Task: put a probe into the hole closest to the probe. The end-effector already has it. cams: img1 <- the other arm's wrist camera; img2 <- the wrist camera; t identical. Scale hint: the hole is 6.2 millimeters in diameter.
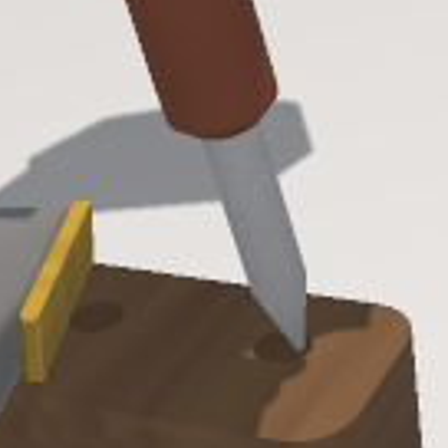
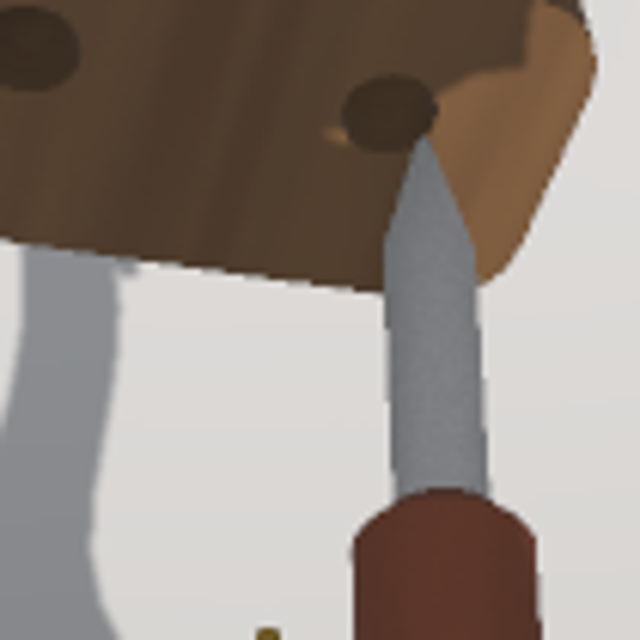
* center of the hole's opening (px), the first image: (283, 346)
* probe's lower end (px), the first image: (299, 348)
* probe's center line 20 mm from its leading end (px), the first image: (249, 188)
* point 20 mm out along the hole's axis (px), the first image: (261, 174)
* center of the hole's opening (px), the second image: (389, 114)
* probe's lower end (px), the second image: (423, 142)
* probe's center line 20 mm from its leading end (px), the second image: (437, 408)
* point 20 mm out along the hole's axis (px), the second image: (446, 355)
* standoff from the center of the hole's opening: 0.8 mm
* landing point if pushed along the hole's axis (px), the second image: (421, 133)
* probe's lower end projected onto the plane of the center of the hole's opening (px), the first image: (300, 354)

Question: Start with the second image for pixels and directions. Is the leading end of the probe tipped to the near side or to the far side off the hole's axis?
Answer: near side

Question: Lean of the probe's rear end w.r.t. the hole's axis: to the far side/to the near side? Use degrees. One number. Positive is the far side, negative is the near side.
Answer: 5

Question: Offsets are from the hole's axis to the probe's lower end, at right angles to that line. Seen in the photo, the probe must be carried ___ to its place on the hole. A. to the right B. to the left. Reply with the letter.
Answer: B

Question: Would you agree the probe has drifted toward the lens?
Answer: No

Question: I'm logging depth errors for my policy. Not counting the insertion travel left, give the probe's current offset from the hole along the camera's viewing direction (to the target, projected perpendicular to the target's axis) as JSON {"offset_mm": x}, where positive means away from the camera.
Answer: {"offset_mm": 2.0}
